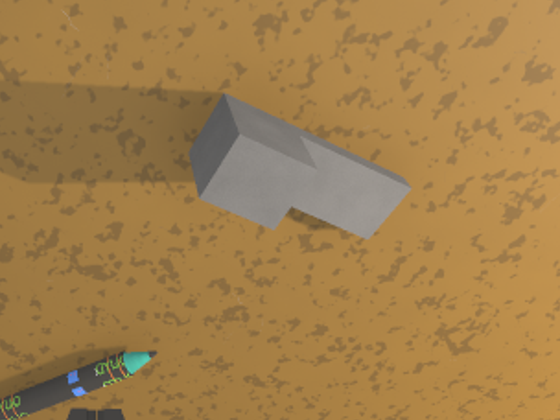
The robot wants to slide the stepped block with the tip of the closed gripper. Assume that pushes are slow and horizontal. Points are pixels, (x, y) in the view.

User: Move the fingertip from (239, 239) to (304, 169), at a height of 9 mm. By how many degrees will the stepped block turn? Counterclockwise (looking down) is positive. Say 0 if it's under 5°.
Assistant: 30
